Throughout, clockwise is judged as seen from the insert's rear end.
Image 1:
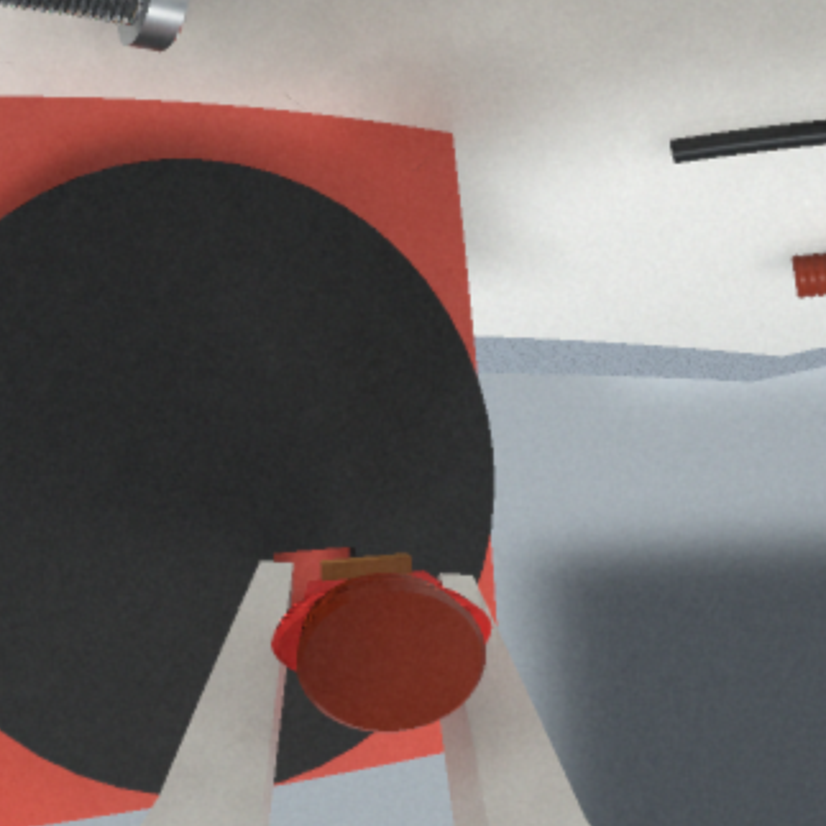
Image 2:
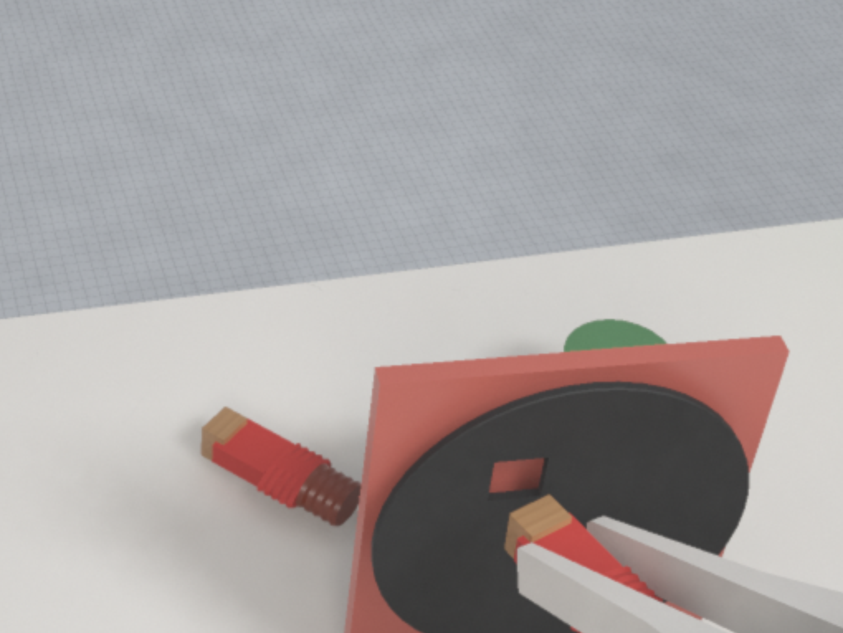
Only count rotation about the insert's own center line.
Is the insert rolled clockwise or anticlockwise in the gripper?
anticlockwise
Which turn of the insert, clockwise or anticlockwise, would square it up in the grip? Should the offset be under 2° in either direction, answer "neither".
clockwise
